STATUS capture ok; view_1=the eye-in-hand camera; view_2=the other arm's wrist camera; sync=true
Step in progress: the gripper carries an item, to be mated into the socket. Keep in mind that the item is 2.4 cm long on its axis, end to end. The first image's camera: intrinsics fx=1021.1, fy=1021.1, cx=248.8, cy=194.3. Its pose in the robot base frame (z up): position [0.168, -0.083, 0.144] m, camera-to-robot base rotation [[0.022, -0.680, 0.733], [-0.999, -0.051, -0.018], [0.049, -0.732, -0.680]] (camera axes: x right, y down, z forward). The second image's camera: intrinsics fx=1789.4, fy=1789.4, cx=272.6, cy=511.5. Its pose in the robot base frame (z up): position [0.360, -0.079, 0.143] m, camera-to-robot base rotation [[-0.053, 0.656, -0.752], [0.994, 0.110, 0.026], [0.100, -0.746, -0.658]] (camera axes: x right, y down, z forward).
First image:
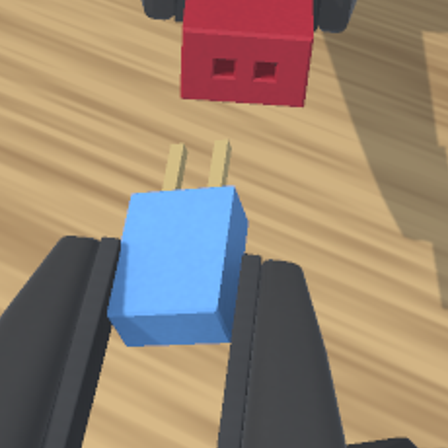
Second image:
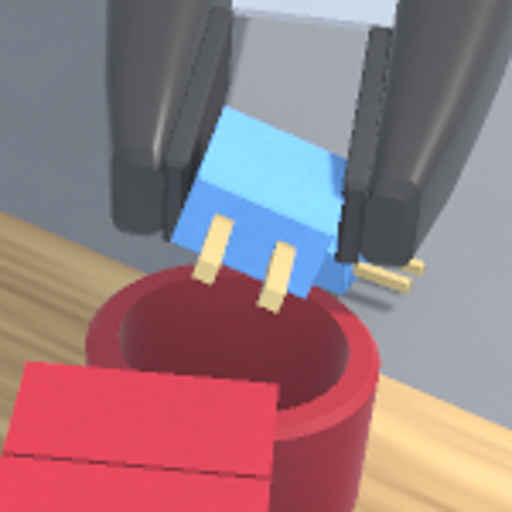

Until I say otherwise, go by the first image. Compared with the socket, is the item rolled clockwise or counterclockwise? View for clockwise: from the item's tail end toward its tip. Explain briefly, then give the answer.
Across its tip, its midline runs from [172, 148] to [229, 143]
Matched to the socket, that would run from [171, 142] to [230, 149]
So it's rolled about 17° counterclockwise
Final answer: counterclockwise
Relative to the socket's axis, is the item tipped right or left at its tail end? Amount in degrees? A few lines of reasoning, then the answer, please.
Tip at [201, 146]
20 mm back along its center line: [174, 298]
If it were straight, that would be at [189, 280]
The difference has a component of 14.0 px left
At about 10.29 px/mm, that's 14.0 / 10.29 = 1.4 mm
Its tail end leans asin(1.4 / 20) = 4° that way, so its tip points right
Final answer: left, 4 degrees
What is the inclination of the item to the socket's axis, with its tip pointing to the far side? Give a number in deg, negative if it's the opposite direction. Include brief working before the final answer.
If it were straight, the item would be seen about 40° from end-on
It's seen about 49° from end-on
Its tail end leans 49 - 40 = 9° to the far side, so its tip points to the near side
Final answer: -9
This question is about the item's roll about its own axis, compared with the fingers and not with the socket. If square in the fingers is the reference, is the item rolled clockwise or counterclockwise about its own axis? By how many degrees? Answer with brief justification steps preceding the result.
Across its tip, its midline runs from [172, 148] to [229, 143]
Square in the fingers, that would run from [171, 142] to [230, 149]
So it's rolled about 17° counterclockwise
Final answer: counterclockwise, 17 degrees
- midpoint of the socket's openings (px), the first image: [245, 70]
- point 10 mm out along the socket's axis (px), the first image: [242, 121]
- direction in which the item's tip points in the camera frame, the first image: [0.10, -0.78, 0.62]
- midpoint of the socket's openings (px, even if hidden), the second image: [150, 435]
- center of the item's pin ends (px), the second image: [238, 286]
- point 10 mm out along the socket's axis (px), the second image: [165, 344]
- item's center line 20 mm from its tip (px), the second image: [269, 181]
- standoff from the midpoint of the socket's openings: 16.3 mm
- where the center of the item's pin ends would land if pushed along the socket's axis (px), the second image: [221, 428]
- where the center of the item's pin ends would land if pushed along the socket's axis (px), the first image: [208, 60]
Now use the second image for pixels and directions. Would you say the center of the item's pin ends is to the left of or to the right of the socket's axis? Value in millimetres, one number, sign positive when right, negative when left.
4.4
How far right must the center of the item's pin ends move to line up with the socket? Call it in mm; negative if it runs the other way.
-4.4
